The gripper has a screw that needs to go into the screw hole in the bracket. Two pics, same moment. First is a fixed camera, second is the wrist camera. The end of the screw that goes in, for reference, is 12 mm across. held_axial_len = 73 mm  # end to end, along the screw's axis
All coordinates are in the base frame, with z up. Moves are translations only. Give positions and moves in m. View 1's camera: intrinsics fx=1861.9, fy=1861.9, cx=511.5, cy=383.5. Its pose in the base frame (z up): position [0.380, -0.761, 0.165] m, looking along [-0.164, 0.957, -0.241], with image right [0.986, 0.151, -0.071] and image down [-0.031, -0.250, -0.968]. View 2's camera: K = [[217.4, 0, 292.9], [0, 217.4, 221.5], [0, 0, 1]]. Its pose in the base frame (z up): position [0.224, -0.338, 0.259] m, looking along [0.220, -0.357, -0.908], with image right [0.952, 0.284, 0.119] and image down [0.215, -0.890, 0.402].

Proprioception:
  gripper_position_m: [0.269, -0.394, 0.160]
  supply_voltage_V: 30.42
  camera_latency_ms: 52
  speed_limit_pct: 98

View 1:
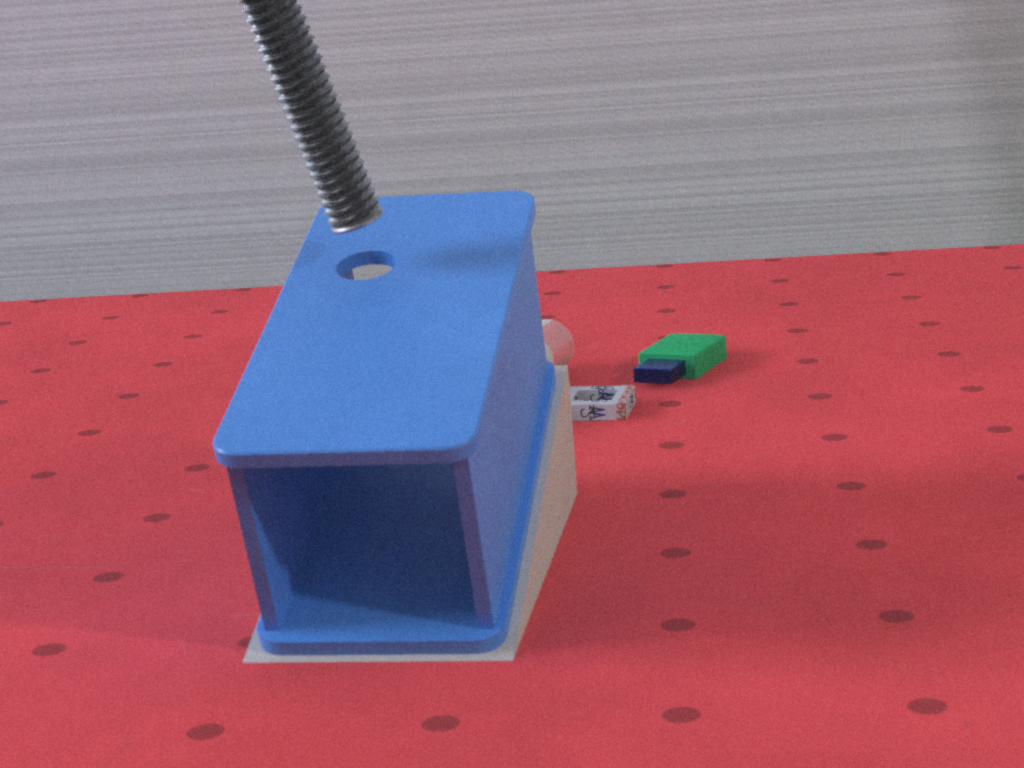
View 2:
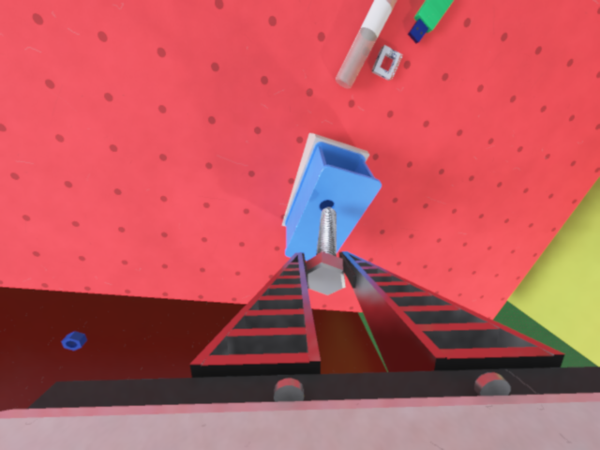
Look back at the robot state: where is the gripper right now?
[0.269, -0.394, 0.160]
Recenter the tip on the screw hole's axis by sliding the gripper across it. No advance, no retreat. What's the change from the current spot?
[0.000, 0.000, 0.000]
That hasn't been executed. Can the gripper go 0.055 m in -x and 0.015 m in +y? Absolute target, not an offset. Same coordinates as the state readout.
[0.214, -0.379, 0.160]
